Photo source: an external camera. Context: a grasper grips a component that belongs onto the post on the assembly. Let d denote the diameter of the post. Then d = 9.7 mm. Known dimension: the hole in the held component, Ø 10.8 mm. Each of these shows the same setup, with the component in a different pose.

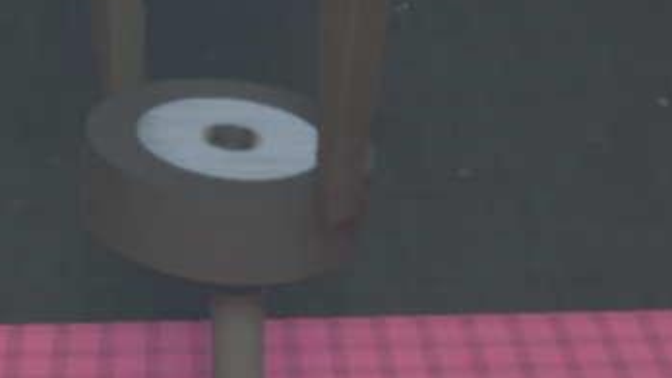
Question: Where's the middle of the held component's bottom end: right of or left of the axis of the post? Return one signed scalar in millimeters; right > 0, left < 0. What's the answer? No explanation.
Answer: -3

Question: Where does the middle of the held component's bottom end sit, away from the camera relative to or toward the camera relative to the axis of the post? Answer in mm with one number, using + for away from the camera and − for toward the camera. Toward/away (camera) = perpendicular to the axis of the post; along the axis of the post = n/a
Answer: -3

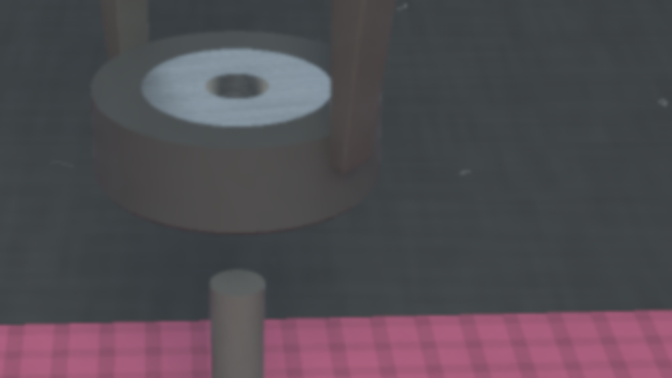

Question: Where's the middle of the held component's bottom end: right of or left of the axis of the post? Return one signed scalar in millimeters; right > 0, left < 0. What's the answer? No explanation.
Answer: 0

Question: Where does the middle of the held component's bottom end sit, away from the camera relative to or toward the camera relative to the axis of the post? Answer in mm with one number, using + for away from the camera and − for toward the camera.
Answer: 0

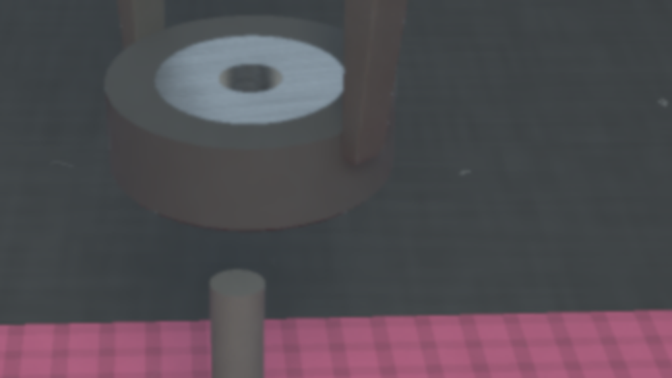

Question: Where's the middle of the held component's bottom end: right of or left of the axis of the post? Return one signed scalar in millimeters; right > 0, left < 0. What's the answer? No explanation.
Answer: 3

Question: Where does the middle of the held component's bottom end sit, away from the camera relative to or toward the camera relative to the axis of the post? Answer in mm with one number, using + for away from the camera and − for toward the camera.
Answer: 2

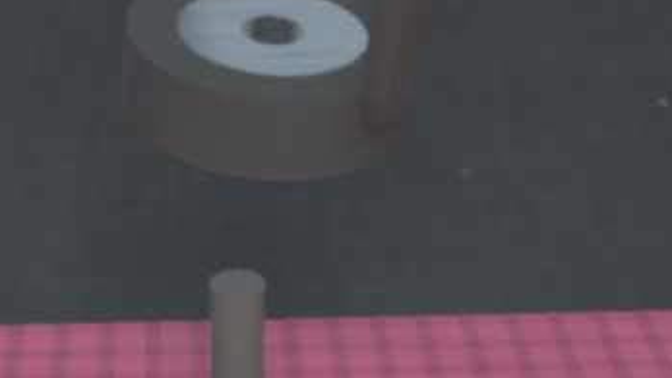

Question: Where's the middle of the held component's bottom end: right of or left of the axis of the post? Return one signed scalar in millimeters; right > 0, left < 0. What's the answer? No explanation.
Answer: 5

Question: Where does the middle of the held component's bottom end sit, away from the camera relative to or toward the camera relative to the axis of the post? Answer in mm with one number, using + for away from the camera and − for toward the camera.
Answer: 5

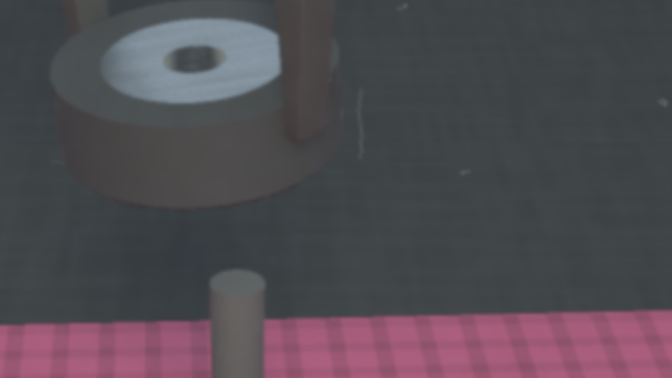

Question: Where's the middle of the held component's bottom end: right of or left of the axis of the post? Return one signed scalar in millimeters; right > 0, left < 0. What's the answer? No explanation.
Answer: -6

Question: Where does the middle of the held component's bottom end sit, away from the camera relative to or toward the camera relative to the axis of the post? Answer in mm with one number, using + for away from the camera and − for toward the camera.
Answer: 6

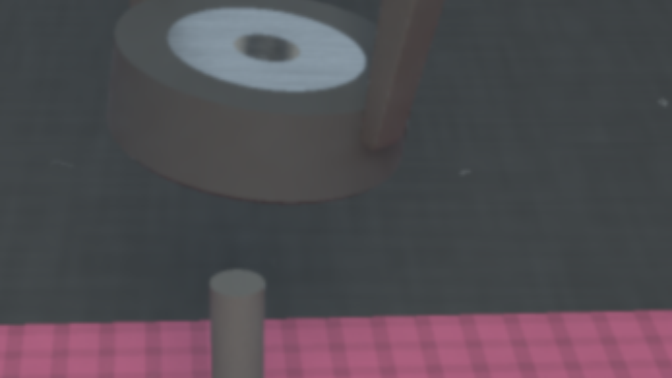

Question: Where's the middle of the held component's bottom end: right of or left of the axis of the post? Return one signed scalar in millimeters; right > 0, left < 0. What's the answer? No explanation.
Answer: 3

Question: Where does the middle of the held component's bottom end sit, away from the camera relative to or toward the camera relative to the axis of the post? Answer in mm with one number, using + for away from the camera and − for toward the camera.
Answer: -9

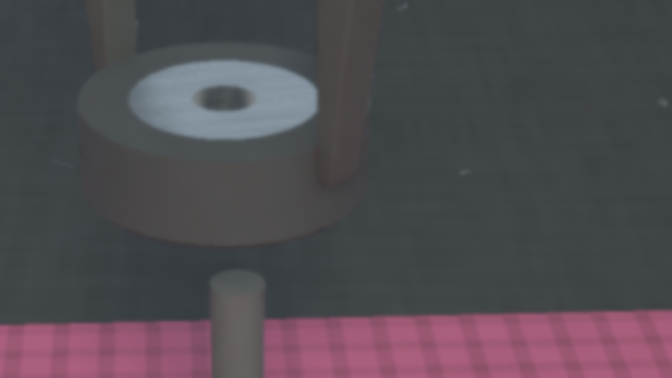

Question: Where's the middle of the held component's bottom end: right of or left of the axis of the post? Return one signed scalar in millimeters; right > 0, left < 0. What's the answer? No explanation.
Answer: -2

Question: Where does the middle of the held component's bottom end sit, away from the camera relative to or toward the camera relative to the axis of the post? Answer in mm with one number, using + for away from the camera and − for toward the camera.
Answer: -2

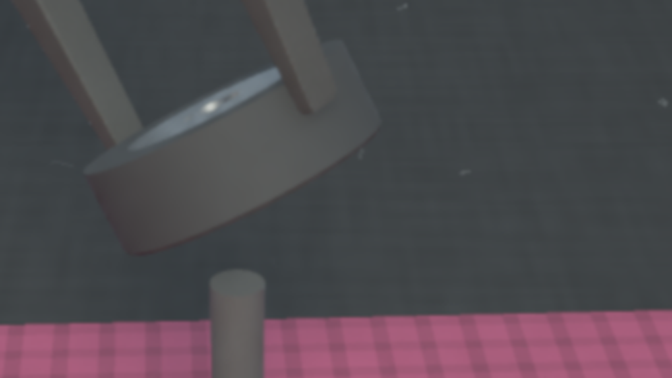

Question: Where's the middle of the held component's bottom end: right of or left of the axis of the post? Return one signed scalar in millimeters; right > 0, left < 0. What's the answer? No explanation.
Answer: 3

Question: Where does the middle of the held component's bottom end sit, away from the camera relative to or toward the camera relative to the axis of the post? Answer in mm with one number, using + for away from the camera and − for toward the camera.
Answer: -4
